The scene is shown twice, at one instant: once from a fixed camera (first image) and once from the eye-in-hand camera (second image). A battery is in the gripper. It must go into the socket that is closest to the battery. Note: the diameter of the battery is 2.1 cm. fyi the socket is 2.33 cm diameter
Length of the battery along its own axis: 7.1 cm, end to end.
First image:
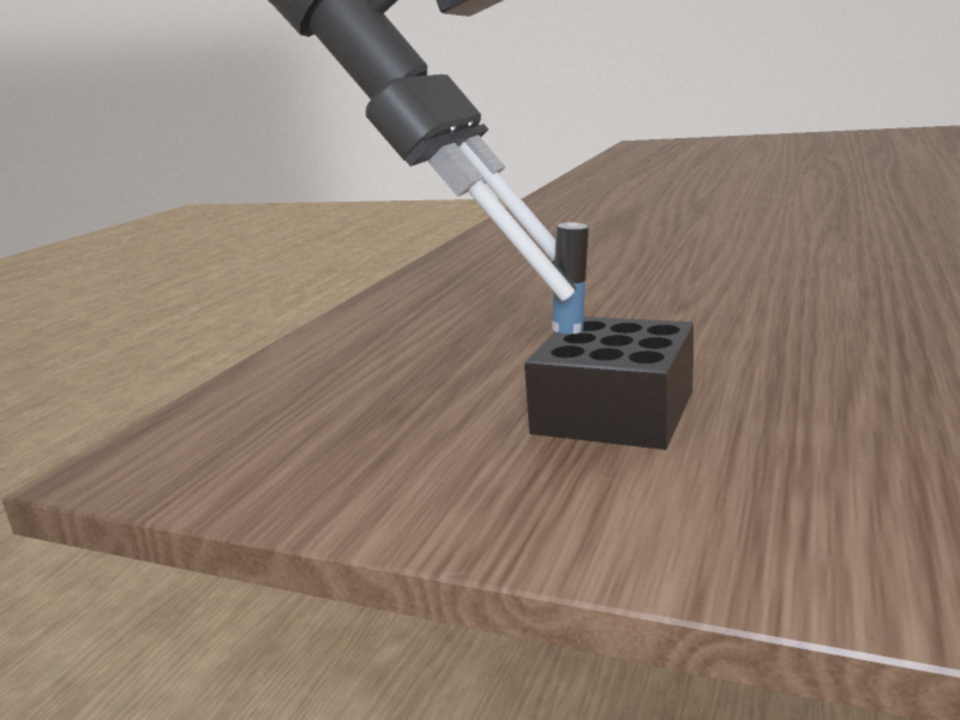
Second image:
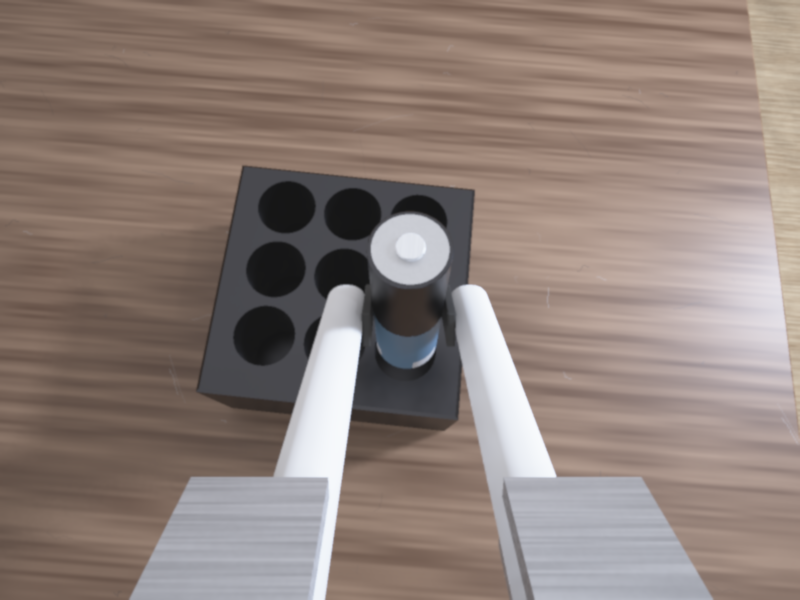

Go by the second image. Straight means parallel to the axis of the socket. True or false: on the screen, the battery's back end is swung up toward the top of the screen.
True

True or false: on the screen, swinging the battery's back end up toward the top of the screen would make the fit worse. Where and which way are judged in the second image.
True
